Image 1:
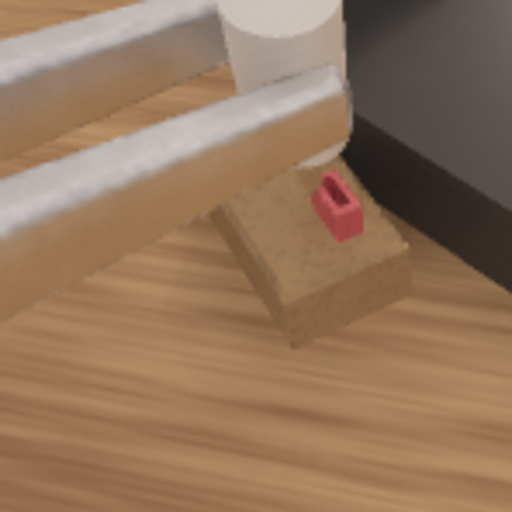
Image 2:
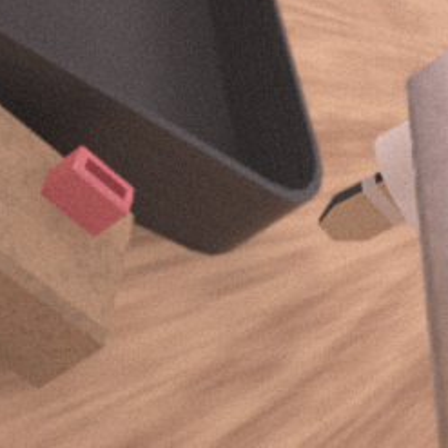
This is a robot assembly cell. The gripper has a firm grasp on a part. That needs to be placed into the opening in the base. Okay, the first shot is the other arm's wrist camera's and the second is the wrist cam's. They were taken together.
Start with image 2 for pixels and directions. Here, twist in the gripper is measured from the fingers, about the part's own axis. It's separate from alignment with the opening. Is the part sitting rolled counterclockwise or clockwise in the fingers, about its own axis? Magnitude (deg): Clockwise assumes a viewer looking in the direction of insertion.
0°

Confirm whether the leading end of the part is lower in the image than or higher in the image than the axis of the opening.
lower

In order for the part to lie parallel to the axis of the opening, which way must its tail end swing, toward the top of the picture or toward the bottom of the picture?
up

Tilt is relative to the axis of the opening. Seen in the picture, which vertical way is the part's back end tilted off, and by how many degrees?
Down, 4°
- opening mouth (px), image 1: (334, 191)
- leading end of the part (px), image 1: (307, 185)
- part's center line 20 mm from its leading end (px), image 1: (294, 98)
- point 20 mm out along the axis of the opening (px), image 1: (324, 114)
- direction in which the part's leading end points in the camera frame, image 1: [0.01, 0.57, 0.82]
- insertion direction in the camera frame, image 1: [0.02, 0.64, 0.77]
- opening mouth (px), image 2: (106, 178)
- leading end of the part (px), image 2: (325, 230)
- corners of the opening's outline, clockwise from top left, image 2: (87, 156), (127, 189), (124, 201), (84, 167)
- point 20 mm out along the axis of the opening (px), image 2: (199, 111)
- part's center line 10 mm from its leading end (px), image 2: (385, 200)
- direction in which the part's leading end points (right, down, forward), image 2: [-0.80, 0.50, 0.32]
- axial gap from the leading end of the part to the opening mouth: 27 mm
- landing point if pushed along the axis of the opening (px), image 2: (188, 316)
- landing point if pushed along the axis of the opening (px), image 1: (323, 289)

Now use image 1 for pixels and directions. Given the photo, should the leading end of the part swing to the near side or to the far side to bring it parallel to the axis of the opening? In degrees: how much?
5° to the near side

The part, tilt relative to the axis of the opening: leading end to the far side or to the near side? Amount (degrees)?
5° to the far side
